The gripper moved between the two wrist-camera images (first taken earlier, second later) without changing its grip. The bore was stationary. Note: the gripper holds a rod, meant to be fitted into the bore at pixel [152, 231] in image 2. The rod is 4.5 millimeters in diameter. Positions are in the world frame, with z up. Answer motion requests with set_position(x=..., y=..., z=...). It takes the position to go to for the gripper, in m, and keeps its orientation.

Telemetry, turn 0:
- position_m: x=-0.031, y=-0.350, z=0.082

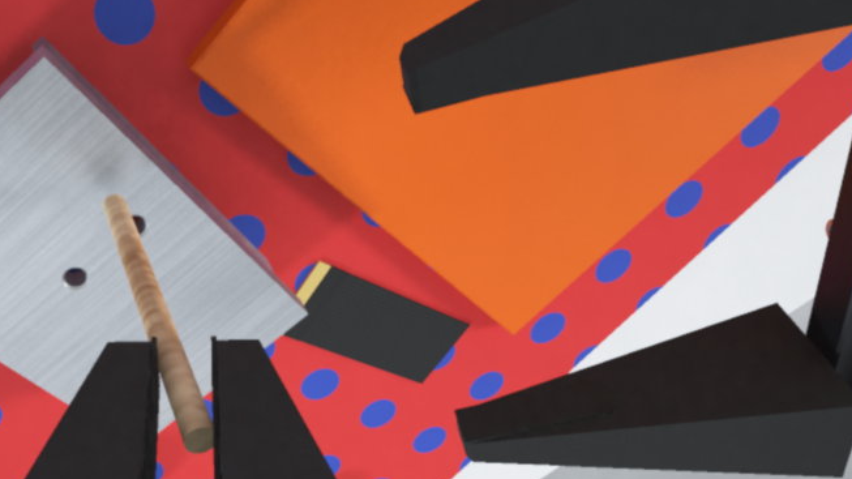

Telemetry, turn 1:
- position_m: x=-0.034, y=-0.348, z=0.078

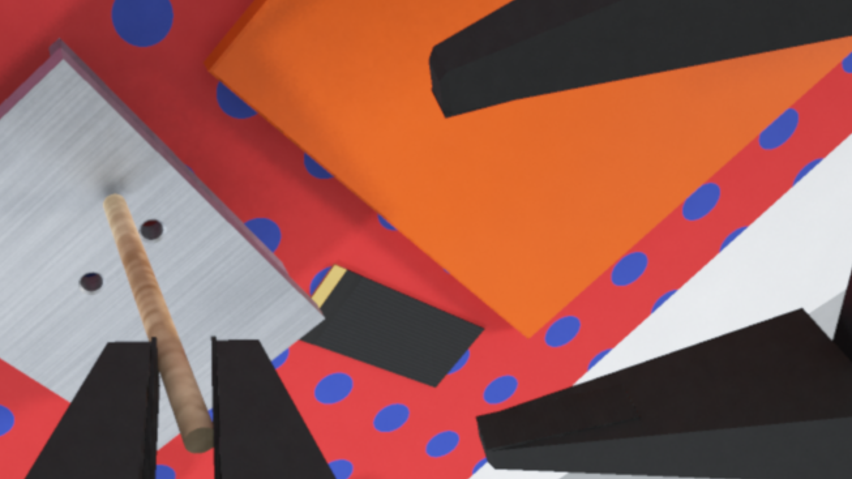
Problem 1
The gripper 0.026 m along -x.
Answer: set_position(x=-0.060, y=-0.348, z=0.078)
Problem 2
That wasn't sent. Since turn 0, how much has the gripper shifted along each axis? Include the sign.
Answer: x=-0.003, y=0.002, z=-0.004
